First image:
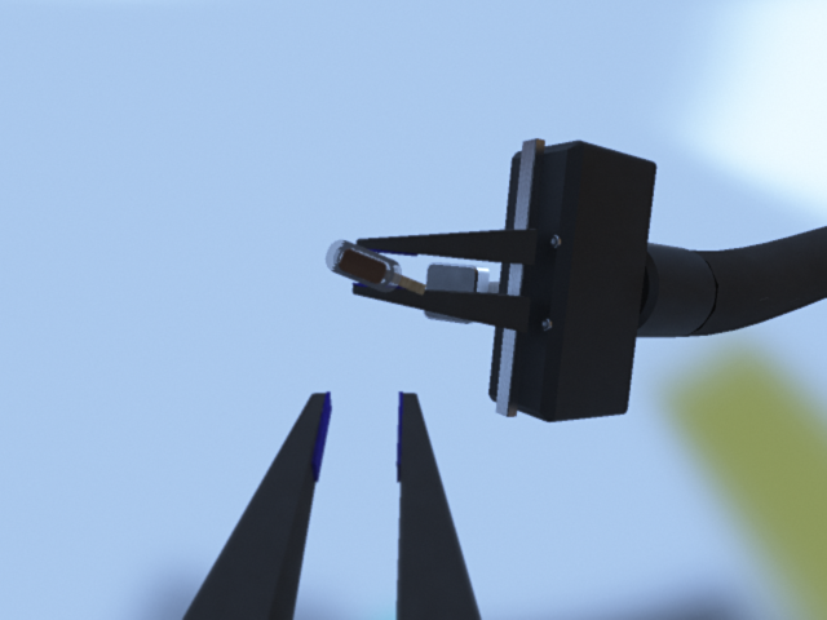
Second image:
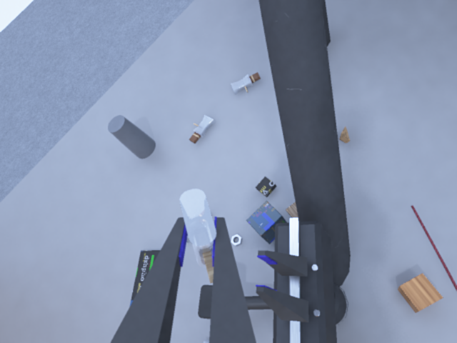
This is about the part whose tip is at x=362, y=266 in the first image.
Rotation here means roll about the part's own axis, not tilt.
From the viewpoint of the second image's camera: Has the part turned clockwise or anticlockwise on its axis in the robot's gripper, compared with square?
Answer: Anticlockwise
